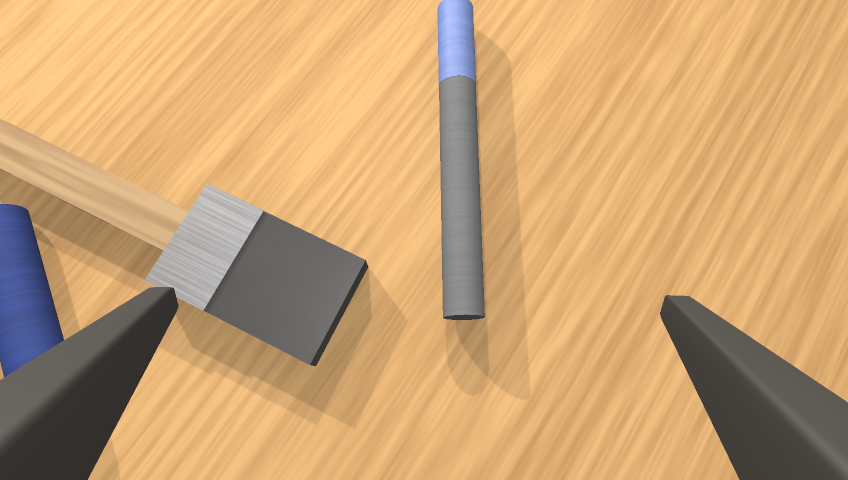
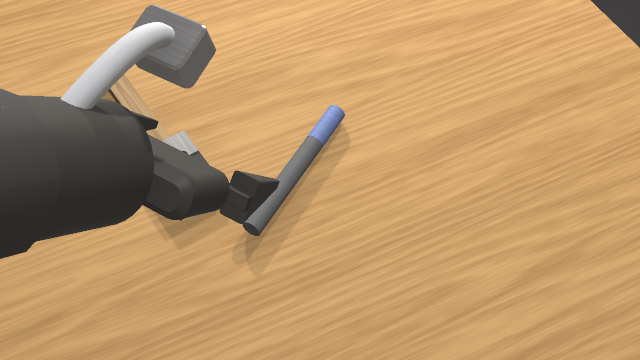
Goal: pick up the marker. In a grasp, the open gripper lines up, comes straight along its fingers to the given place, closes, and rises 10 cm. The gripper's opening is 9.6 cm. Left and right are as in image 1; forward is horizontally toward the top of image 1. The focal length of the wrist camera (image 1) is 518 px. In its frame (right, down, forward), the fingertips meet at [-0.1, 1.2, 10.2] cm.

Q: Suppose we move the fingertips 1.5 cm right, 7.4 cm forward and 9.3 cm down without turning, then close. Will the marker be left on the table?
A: No

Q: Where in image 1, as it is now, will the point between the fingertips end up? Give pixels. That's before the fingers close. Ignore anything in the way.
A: [456, 157]

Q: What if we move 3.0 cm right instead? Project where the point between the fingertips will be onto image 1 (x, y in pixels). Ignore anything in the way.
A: [569, 301]

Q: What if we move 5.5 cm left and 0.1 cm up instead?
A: [136, 300]

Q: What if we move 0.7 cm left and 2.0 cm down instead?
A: [390, 314]

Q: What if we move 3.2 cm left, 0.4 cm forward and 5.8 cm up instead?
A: [70, 156]

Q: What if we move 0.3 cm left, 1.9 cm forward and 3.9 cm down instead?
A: [408, 256]

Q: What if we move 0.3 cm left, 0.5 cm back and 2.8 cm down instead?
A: [405, 341]

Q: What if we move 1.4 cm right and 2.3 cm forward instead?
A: [486, 194]

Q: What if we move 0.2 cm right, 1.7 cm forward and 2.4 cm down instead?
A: [428, 248]
